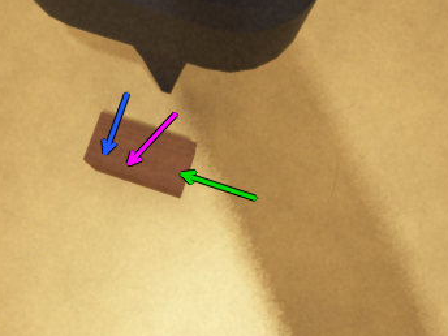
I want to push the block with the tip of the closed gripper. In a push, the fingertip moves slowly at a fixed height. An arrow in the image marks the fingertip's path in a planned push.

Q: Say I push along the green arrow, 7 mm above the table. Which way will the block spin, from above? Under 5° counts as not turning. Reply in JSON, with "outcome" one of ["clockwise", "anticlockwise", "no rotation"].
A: {"outcome": "no rotation"}

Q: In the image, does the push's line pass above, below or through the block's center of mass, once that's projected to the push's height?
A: Through it

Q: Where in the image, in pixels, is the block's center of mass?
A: (142, 157)

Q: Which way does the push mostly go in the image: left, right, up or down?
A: left

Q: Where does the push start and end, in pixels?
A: From (254, 198) to (182, 174)
